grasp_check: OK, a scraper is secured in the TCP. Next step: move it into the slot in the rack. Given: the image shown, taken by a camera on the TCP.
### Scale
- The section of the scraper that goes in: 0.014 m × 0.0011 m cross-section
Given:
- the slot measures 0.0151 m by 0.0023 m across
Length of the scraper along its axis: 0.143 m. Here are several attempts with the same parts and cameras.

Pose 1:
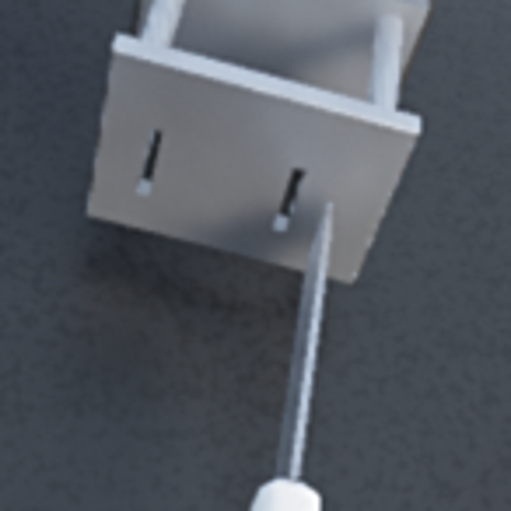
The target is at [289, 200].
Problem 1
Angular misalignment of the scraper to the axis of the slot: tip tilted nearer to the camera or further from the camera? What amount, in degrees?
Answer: 0°
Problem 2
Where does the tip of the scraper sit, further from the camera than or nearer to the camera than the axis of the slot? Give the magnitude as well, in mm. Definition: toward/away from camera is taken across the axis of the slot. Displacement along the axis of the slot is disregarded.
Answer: Further, 3.3 mm
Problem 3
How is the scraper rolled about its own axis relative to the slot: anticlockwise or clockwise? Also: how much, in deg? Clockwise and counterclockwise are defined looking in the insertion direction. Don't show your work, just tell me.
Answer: 0°
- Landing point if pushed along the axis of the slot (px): [322, 219]

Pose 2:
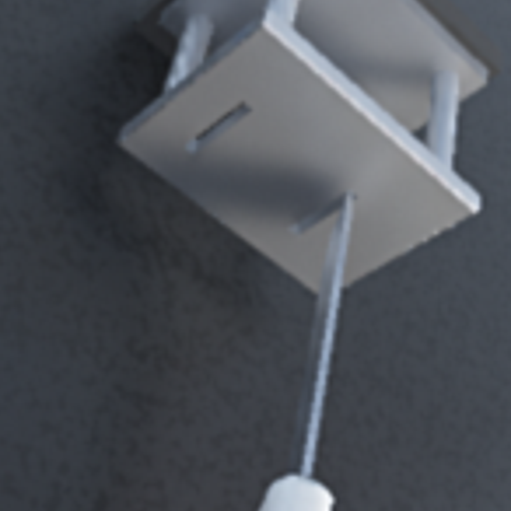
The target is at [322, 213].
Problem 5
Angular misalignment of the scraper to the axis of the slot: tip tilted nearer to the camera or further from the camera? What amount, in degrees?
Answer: 0°
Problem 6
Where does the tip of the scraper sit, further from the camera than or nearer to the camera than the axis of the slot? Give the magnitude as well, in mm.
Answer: Nearer, 3.6 mm
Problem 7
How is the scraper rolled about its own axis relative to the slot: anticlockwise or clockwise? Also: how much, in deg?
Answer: Anticlockwise, 30°
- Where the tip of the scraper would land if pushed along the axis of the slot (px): [343, 202]

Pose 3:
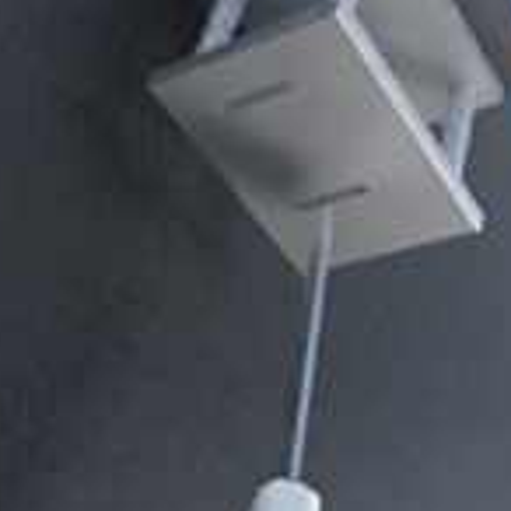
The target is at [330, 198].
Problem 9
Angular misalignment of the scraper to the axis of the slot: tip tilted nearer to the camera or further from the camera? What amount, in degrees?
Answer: Further, 4°
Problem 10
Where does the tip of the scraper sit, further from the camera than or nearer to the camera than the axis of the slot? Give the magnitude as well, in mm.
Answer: Nearer, 0.1 mm
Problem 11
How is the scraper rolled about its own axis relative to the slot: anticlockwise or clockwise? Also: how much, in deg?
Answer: Anticlockwise, 44°
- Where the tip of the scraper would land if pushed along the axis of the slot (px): [329, 197]

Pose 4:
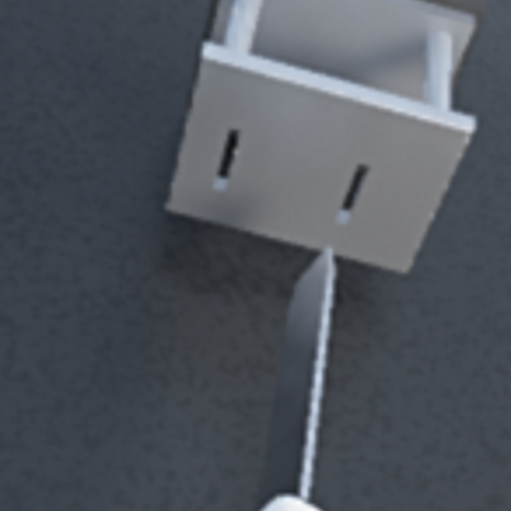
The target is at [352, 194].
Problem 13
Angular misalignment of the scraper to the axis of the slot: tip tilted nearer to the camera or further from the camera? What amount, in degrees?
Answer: Further, 3°
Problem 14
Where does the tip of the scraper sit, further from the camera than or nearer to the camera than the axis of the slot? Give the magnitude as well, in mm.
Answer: Further, 0.8 mm
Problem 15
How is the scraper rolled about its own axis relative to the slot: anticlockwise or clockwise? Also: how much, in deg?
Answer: Clockwise, 17°
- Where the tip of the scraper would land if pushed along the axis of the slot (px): [323, 194]

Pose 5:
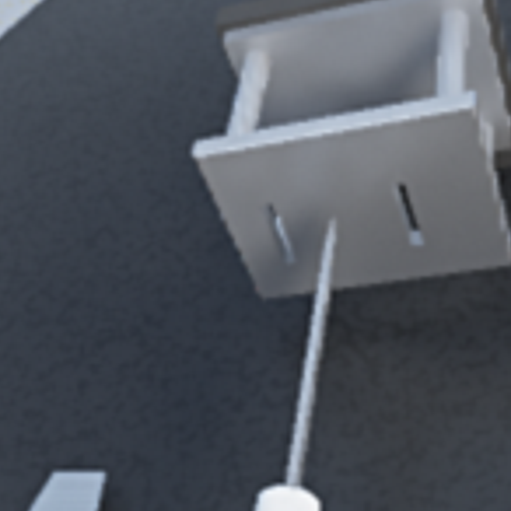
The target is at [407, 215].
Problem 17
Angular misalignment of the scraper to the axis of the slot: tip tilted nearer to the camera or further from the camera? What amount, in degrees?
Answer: Further, 2°
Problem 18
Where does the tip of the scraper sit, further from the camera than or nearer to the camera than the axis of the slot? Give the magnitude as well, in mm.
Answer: 0.0 mm
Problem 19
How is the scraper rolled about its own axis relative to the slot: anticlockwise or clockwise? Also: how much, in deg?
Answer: Clockwise, 19°
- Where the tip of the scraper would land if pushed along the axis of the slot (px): [336, 207]

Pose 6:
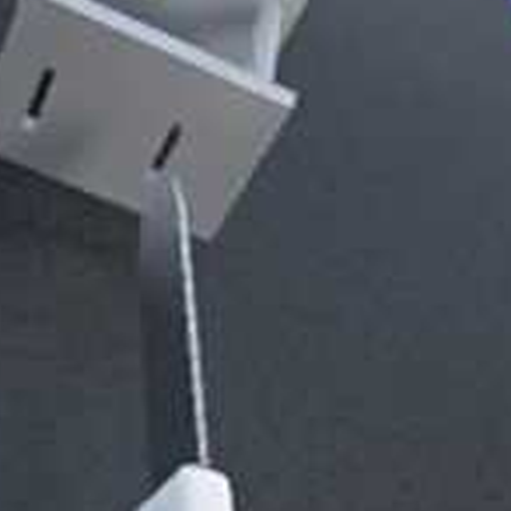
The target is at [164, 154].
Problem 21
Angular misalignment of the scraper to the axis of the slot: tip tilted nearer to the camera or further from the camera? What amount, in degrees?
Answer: Nearer, 2°
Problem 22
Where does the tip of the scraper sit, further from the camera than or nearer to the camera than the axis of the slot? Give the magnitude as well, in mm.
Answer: Nearer, 7.3 mm
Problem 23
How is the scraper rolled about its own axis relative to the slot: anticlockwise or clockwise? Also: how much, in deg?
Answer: Clockwise, 8°
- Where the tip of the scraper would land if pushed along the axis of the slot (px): [175, 124]

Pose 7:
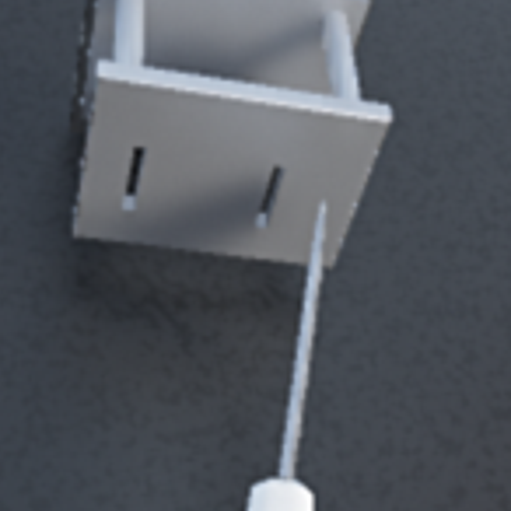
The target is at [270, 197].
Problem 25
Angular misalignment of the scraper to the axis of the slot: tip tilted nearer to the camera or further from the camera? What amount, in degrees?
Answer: Further, 2°
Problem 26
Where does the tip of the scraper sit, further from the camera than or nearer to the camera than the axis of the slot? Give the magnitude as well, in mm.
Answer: Nearer, 2.7 mm
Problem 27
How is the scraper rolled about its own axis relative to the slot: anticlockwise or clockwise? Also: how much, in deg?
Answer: Anticlockwise, 13°
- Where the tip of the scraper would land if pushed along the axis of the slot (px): [317, 181]

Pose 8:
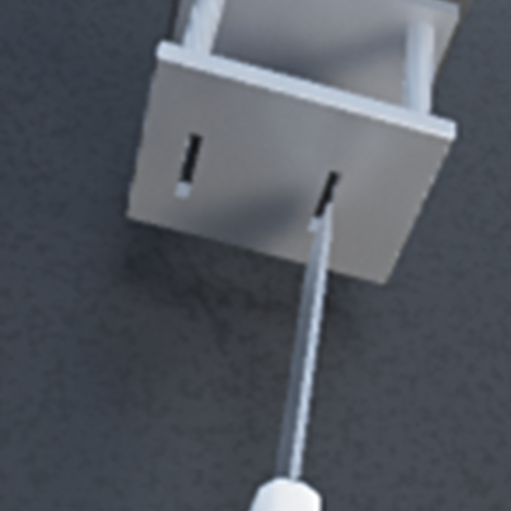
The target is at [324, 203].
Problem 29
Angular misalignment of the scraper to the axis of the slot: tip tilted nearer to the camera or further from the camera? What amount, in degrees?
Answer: 0°
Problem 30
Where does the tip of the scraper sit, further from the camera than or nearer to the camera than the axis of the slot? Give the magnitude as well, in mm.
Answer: 0.0 mm
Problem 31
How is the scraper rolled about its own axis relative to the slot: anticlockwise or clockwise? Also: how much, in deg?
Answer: 0°
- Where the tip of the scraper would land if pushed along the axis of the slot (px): [324, 203]
